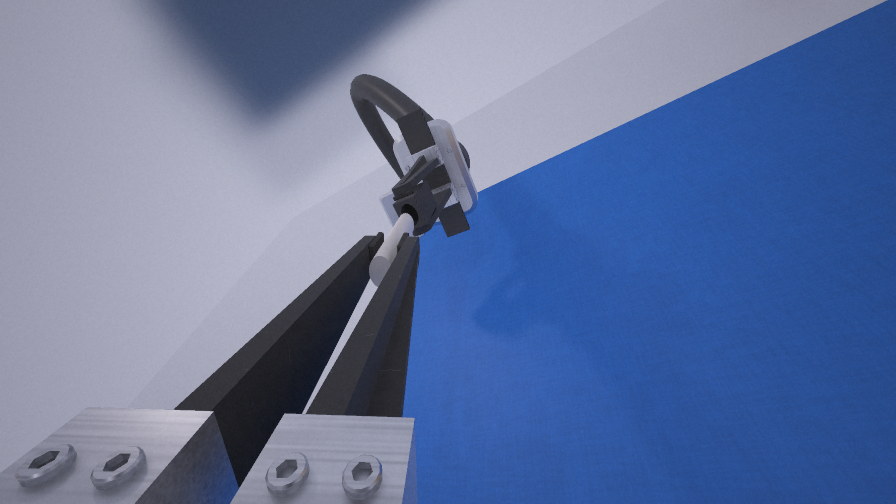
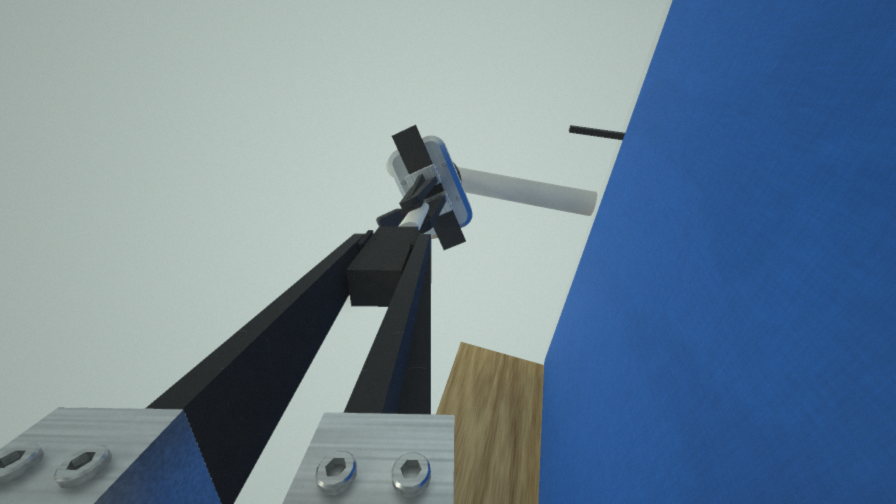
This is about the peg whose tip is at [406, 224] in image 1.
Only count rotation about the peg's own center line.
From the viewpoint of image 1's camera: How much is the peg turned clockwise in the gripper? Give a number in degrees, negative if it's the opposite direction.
0
